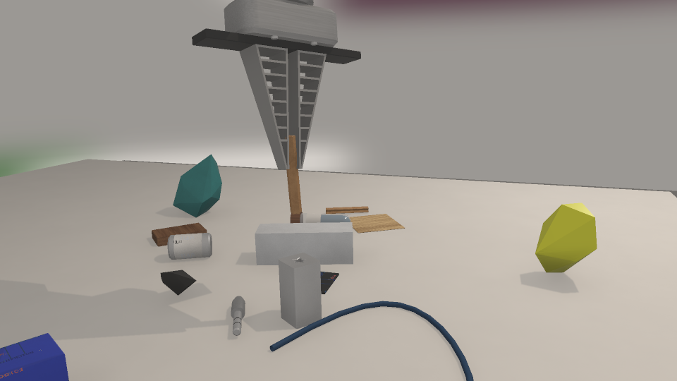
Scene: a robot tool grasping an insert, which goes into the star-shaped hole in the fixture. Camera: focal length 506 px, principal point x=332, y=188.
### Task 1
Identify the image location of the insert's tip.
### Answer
x=296, y=212
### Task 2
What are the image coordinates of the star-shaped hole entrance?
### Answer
x=299, y=260
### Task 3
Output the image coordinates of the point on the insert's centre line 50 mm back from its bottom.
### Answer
x=290, y=148
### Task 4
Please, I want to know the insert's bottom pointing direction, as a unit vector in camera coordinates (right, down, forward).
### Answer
[0.07, 0.96, 0.26]
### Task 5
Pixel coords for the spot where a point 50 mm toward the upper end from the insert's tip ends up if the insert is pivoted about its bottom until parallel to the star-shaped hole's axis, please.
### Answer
x=293, y=147
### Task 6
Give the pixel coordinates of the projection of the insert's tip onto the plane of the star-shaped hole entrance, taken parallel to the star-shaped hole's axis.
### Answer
x=298, y=260
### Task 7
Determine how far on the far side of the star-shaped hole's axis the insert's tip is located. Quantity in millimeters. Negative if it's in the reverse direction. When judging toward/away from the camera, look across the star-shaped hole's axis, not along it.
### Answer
0
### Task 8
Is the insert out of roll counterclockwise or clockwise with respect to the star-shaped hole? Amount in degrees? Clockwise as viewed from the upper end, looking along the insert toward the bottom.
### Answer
Unclear from this view: somewhere between 22° clockwise and 19° counterclockwise. I'd look again from closer, or from another side.
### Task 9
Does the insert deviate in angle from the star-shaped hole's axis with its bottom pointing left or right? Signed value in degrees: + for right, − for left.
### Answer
+3
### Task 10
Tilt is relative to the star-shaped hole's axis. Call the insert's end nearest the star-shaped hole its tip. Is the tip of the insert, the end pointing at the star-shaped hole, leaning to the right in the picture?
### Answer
Yes
